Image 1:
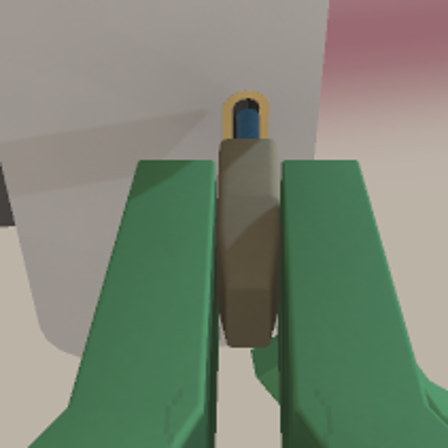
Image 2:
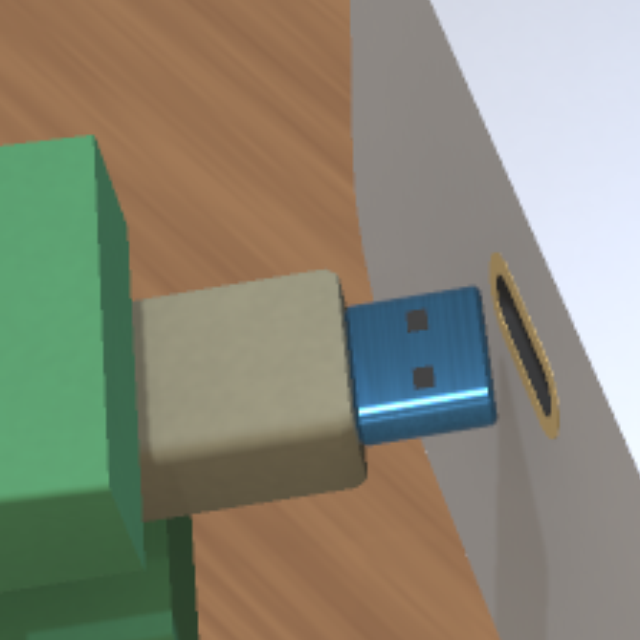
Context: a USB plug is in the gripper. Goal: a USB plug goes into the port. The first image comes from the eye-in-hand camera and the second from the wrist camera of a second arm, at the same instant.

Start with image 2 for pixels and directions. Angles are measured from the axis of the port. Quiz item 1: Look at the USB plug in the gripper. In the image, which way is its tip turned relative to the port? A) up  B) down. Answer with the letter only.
B
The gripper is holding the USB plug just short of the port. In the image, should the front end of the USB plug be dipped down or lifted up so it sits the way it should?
up
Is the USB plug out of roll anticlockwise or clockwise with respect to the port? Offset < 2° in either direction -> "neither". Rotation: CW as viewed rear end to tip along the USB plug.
neither
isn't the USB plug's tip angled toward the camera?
yes
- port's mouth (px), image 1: (245,127)
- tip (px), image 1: (248,139)
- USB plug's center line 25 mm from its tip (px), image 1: (248,299)
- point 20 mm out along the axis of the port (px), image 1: (278,275)
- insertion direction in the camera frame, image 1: [-0.16, -0.70, 0.70]
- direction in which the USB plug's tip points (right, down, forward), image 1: [0.00, -0.54, 0.84]
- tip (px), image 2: (488,354)
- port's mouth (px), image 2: (524,345)
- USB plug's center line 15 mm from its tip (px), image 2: (198,401)
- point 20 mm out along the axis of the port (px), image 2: (140,435)
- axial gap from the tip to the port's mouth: 1.9 mm
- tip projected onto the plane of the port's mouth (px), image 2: (524,345)
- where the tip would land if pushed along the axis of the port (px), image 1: (245,127)
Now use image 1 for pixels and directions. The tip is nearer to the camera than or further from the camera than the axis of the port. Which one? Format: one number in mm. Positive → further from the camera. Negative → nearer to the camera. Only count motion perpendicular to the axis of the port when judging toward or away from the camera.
0.0
